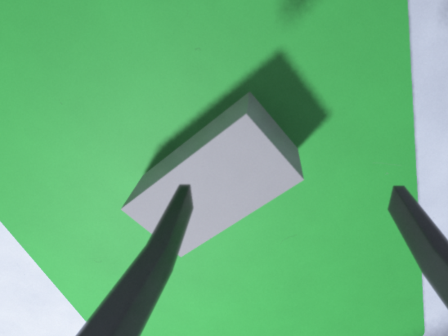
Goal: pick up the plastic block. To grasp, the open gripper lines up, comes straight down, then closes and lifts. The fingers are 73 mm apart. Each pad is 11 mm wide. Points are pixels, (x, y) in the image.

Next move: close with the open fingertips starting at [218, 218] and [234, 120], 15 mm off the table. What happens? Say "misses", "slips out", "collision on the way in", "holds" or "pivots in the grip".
collision on the way in
